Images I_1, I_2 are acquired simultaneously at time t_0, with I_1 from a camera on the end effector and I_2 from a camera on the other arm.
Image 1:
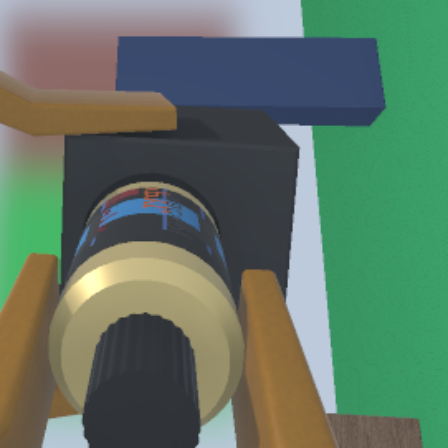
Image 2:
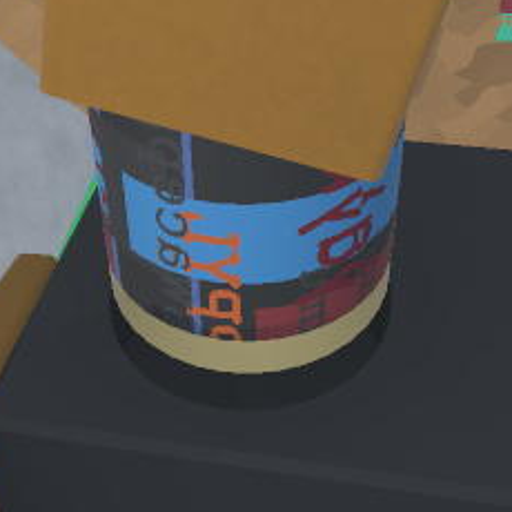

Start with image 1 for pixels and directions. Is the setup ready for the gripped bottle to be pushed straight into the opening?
Yes. It's lined up and straight, so slide it straight in.
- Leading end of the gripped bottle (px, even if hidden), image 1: (150, 244)
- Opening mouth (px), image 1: (151, 240)
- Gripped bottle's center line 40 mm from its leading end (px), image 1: (143, 370)
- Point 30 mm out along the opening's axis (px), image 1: (146, 321)
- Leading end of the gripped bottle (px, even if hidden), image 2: (250, 272)
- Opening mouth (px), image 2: (250, 287)
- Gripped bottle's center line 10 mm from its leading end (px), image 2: (249, 188)
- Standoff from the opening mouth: 2 mm
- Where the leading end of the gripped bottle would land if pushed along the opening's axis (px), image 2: (250, 287)
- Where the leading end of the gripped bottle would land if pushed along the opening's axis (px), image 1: (151, 240)
